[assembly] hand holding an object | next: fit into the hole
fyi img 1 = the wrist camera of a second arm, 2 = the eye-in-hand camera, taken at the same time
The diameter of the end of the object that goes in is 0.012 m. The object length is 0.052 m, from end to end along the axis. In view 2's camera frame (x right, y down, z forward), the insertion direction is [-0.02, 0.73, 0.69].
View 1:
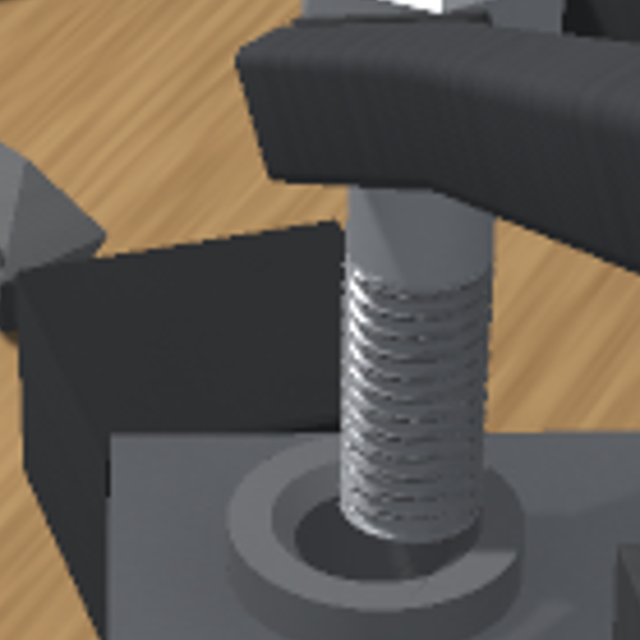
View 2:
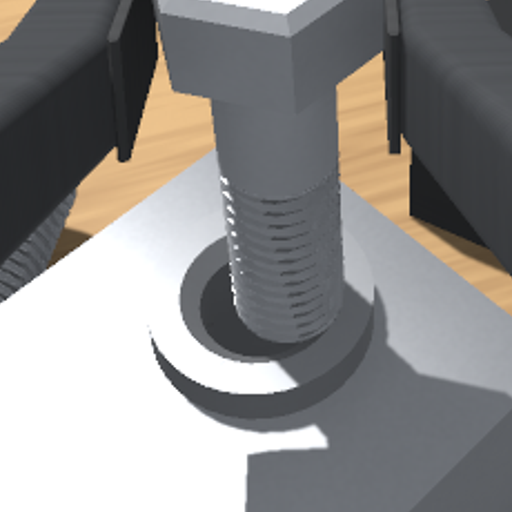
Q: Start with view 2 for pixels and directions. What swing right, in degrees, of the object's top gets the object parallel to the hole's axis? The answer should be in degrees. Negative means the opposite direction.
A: 0

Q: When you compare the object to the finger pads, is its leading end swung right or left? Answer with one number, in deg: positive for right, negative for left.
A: 0

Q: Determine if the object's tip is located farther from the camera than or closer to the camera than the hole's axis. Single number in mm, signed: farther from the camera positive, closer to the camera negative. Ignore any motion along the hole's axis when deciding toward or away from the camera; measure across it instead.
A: -1.2

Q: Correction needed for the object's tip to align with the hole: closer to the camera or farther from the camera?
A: farther
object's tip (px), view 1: (410, 505)
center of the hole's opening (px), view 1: (376, 518)
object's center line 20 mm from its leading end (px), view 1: (418, 300)
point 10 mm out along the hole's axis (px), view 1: (379, 418)
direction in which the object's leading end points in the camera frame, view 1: [0.00, 0.79, 0.61]
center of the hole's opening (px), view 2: (260, 292)
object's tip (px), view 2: (289, 298)
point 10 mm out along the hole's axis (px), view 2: (254, 236)
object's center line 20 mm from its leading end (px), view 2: (280, 181)
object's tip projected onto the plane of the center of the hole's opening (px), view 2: (289, 298)
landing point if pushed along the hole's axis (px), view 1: (410, 506)

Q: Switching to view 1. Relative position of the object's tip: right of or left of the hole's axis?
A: right
